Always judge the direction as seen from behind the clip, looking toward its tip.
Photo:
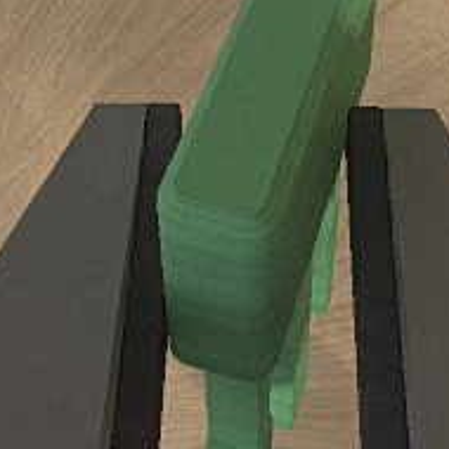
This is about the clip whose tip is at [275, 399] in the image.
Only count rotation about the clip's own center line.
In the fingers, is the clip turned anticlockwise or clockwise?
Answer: Clockwise

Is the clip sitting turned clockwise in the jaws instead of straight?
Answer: Yes
